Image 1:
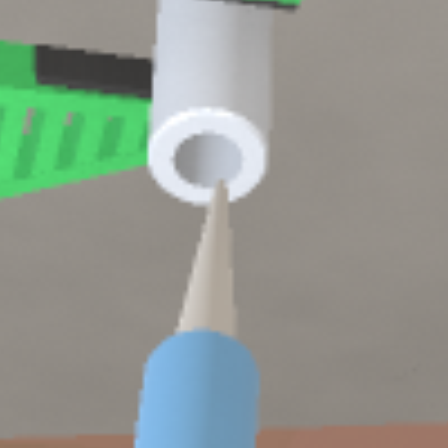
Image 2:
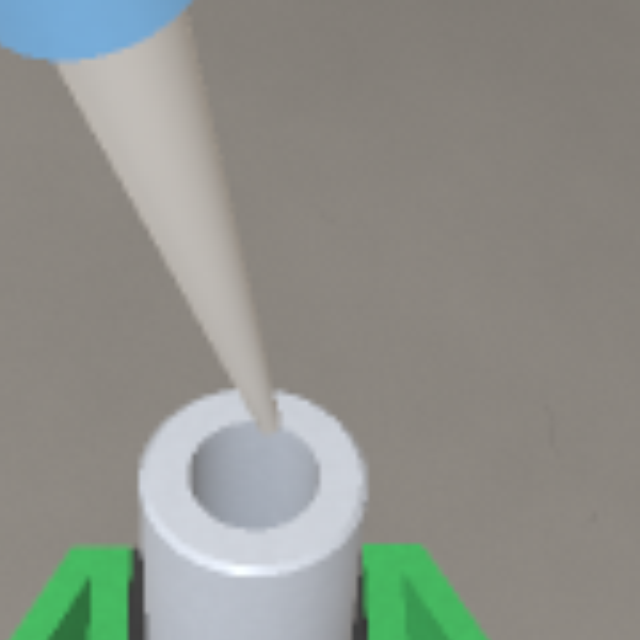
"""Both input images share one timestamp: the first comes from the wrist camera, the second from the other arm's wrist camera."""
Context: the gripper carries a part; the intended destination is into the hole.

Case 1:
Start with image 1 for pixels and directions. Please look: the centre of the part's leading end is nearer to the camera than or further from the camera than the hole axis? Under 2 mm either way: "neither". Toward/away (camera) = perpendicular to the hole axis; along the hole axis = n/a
neither
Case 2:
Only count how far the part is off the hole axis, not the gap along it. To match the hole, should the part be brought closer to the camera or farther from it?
Closer
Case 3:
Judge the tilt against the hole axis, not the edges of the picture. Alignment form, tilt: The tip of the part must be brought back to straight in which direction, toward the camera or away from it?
The tip must be brought back 13.8° toward the camera.
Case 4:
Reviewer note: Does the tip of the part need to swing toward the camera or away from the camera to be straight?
The tip needs to swing 13.8° toward the camera.
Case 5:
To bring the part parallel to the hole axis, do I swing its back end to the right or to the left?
right
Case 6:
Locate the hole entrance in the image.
x=208, y=160
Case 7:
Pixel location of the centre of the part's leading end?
x=221, y=185
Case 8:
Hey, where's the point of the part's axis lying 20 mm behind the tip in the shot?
x=210, y=291
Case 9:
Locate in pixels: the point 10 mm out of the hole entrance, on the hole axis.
x=204, y=231
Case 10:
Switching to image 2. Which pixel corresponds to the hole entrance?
x=254, y=475
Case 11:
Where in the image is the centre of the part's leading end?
x=269, y=425
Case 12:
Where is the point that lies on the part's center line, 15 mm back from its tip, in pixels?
x=205, y=257
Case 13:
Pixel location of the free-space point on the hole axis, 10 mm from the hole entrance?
x=258, y=356
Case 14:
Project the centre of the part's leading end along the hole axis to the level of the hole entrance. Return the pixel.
x=268, y=450
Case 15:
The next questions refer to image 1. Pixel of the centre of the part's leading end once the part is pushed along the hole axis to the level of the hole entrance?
x=221, y=170
